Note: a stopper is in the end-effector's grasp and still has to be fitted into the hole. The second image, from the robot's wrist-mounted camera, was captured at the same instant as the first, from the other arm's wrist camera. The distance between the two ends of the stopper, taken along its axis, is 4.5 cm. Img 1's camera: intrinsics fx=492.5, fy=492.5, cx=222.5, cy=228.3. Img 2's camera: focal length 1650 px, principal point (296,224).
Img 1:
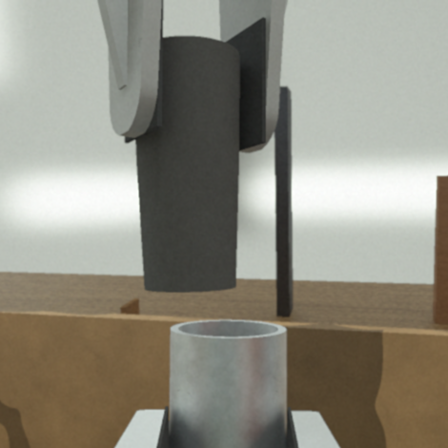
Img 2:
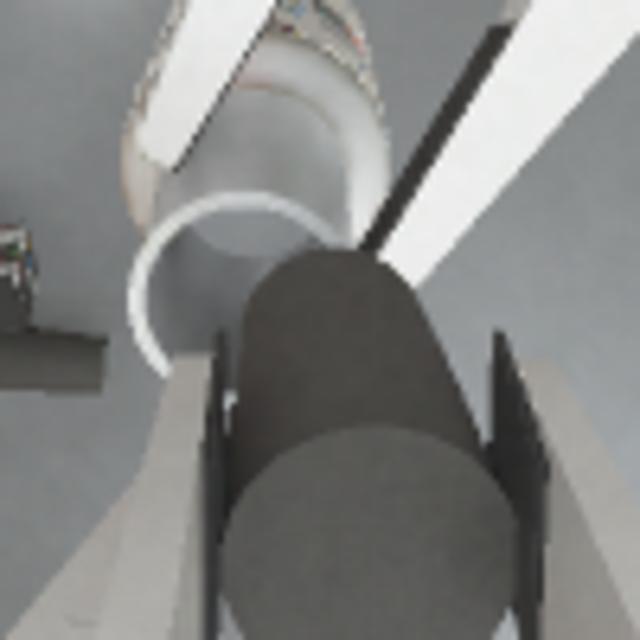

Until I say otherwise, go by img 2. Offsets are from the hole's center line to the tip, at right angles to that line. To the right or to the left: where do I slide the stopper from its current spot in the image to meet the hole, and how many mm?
To the left, 8.6 mm
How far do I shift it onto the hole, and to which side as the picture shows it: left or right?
8.6 mm to the left
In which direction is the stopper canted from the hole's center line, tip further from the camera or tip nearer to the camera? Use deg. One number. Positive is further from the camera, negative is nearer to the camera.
0
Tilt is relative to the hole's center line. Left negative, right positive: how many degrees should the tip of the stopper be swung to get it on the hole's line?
2°
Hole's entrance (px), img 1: (228,328)
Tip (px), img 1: (190,287)
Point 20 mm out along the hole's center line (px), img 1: (228,228)
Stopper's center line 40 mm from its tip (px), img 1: (186,82)
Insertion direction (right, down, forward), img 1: [-0.01, 1.00, -0.04]
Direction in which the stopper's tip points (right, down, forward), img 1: [0.02, 1.00, -0.02]
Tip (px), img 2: (333,334)
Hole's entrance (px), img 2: (244,302)
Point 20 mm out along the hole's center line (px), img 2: (238,379)
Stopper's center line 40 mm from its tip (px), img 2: (365,532)
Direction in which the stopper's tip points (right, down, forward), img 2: [-0.04, -0.29, 0.96]
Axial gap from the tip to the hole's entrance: 0.84 cm
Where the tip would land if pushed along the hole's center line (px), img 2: (330,304)
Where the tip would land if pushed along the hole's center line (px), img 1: (190,331)
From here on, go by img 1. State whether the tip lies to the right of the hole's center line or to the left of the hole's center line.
Left
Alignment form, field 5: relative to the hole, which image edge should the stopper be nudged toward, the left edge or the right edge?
Right edge
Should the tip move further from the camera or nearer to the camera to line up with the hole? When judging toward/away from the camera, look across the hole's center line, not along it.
Further
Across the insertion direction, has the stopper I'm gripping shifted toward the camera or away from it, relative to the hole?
It has shifted toward the camera.
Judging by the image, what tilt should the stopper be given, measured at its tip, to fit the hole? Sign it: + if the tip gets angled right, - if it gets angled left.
-2°
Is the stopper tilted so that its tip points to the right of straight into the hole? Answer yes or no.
yes
